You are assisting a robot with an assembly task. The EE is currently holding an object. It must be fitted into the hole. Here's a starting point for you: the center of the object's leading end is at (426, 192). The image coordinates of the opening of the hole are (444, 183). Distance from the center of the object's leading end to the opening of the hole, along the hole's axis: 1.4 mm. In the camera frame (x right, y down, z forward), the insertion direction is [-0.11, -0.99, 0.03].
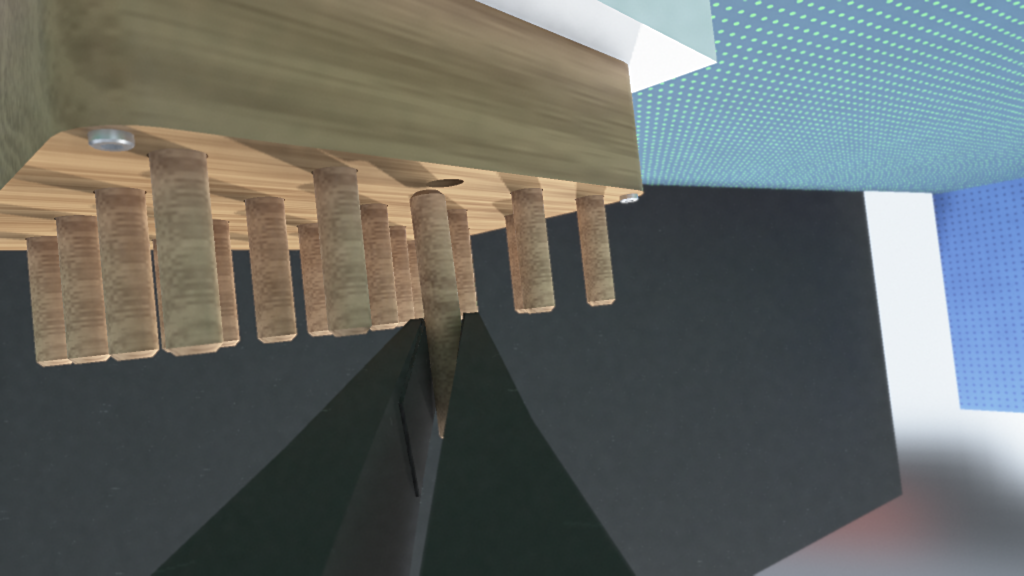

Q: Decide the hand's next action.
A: Shift the object 4.0 mm right and 1.2 mm closer to the camera. Then slide it straight in.

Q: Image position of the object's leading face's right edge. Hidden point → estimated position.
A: (438, 191)

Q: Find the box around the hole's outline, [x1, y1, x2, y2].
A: [425, 178, 463, 187]

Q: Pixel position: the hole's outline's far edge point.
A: (445, 187)

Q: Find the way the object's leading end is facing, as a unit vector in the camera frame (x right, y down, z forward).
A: [-0.14, -0.99, 0.06]

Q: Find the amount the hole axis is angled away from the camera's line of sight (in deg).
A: 78°

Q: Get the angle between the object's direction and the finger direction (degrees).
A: 68°

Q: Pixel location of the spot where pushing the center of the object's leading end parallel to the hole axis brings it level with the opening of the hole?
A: (425, 186)

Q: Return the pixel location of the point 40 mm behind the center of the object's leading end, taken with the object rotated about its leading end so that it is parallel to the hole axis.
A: (446, 384)
